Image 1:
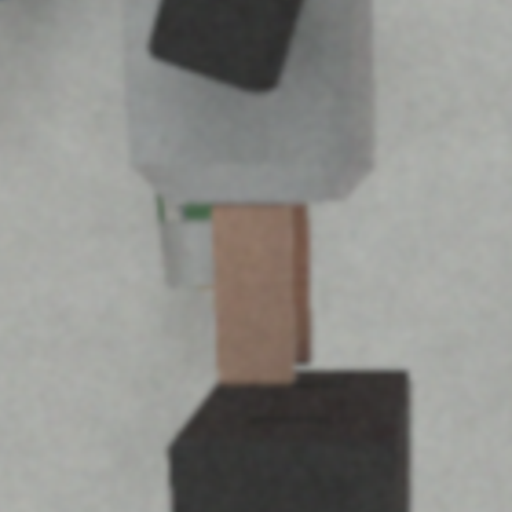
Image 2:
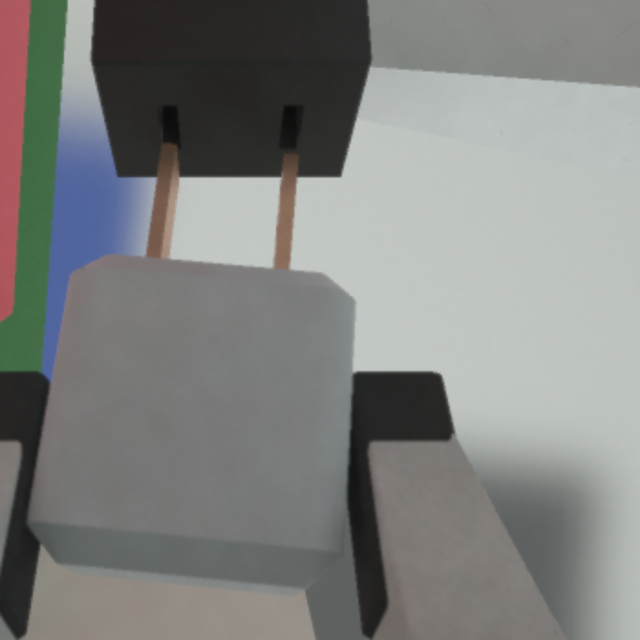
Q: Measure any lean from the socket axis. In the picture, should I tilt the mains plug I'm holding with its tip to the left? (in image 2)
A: Yes

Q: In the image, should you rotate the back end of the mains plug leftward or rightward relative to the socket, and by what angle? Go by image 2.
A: Rightward, 6°

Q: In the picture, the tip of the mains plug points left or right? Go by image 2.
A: right

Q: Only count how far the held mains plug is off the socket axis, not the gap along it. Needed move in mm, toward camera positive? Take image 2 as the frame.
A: 2.9 mm
